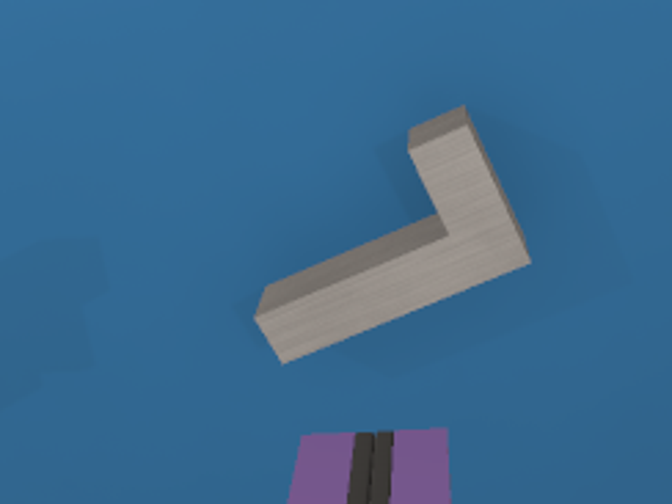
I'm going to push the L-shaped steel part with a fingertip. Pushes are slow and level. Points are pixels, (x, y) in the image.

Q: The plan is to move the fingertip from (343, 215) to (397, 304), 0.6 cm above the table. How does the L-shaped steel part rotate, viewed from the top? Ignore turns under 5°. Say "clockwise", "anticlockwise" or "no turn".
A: anticlockwise
